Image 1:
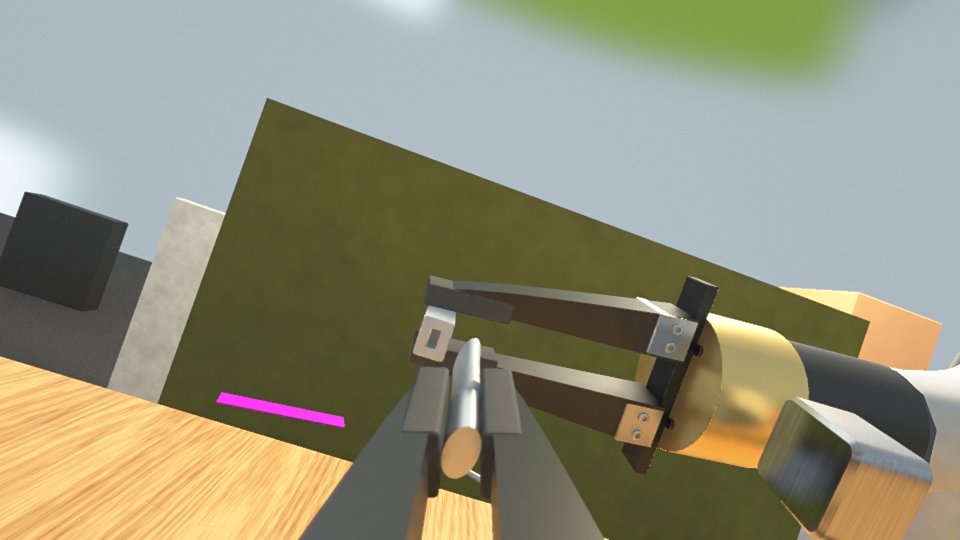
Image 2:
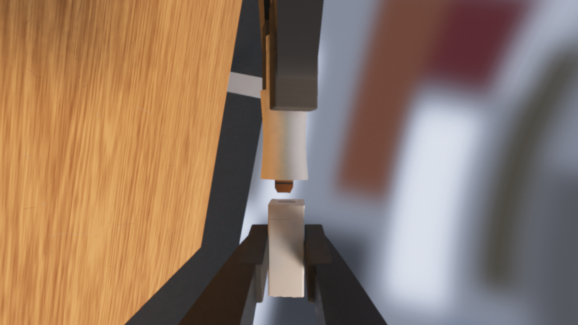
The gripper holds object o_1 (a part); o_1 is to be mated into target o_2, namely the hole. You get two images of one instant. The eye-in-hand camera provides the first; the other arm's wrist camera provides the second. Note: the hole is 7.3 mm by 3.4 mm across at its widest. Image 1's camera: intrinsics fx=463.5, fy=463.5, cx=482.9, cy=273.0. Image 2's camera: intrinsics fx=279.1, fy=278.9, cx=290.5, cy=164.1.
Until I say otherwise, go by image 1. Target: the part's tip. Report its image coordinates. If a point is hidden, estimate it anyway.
(466,357)

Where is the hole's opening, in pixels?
(433,339)

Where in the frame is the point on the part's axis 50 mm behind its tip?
(462,433)

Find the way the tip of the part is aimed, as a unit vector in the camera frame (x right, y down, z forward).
[-0.01, -0.19, 0.98]

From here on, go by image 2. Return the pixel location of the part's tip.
(284,192)

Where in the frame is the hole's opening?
(286,201)

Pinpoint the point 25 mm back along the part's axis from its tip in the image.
(284,127)

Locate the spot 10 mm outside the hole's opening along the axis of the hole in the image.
(286,178)

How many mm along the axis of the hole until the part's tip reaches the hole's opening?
6.5 mm

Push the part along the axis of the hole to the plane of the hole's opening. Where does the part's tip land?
(284,208)

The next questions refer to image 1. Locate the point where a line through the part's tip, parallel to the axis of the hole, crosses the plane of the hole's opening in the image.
(467,350)

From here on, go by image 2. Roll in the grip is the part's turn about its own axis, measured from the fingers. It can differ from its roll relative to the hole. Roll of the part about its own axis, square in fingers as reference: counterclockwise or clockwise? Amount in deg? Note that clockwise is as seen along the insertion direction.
clockwise, 19°

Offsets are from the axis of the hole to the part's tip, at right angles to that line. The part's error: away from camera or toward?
Toward the camera.

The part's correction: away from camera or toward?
Away from the camera.

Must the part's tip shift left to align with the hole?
no

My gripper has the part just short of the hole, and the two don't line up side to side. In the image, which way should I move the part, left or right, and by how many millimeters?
Right, 1.2 mm

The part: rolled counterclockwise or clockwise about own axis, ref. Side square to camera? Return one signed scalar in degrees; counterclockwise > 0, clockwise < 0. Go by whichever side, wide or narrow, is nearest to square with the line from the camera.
-7
